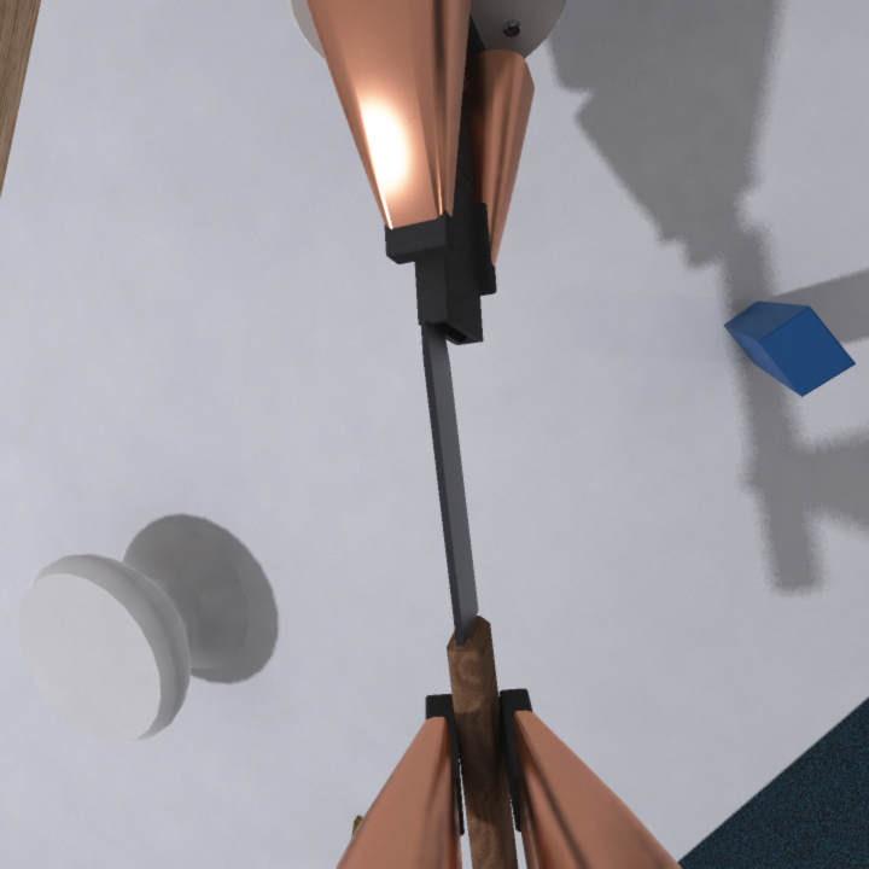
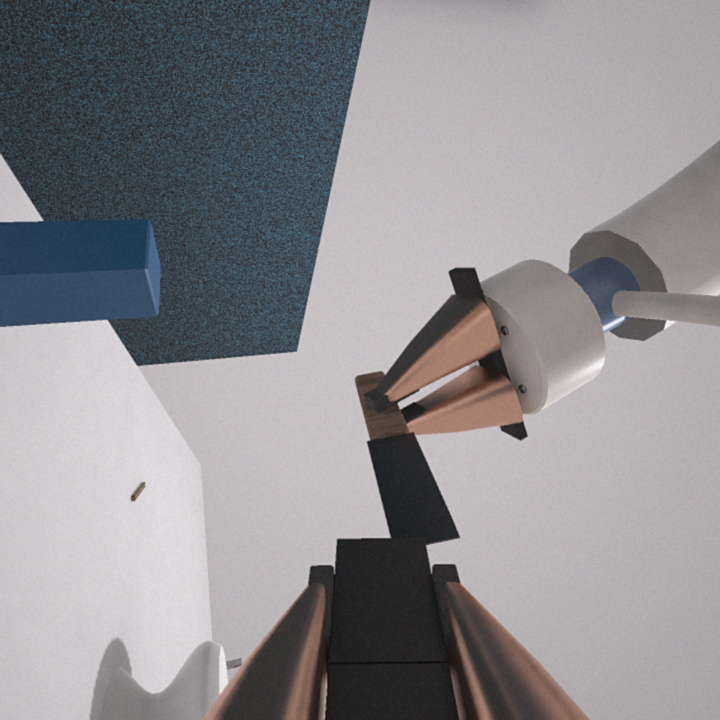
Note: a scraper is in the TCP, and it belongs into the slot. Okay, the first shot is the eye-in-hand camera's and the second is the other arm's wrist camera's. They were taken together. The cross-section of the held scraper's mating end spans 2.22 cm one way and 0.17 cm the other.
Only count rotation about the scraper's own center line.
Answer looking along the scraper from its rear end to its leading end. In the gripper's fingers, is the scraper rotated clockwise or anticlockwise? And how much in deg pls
Anticlockwise, 12°
